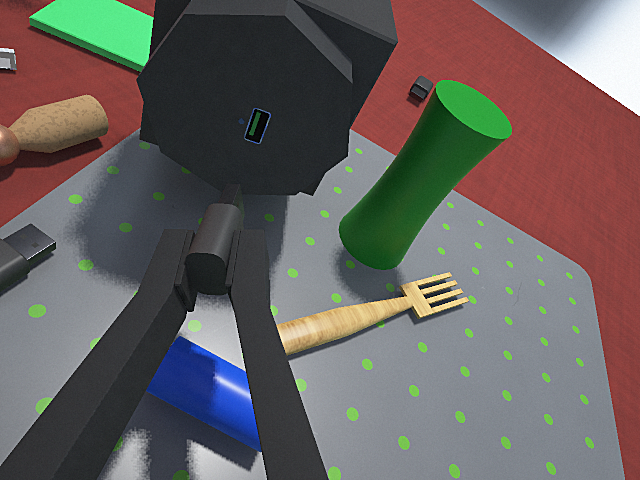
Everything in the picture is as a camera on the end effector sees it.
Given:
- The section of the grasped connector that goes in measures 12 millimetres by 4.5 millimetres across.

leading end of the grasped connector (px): [235, 199]
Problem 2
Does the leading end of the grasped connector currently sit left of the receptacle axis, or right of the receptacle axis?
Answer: left
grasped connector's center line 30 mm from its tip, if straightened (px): [217, 277]
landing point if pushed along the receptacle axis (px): [248, 146]
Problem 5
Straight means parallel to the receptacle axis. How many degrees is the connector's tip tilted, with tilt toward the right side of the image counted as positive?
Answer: 4°
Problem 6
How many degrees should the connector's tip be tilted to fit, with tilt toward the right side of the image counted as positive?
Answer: -4°
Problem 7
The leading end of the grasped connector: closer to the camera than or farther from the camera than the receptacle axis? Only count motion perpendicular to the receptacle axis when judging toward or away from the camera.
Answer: farther
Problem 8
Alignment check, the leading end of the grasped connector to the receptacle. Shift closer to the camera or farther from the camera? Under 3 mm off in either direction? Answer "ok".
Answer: closer
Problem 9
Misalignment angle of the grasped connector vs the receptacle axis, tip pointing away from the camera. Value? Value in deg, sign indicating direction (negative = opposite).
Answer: 6
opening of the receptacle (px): [257, 126]
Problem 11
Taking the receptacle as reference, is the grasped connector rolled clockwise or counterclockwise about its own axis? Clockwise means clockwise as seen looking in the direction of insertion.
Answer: counterclockwise
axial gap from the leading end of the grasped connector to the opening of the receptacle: 27.2 mm
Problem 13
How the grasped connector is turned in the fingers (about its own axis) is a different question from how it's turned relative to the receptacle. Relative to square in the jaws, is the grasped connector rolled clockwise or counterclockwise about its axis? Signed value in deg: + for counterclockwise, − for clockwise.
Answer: 0
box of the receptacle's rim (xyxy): [244, 108, 270, 143]
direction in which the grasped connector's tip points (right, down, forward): [0.07, -0.66, 0.74]
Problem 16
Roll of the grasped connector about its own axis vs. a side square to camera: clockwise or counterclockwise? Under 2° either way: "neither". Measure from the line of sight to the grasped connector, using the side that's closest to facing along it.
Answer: counterclockwise
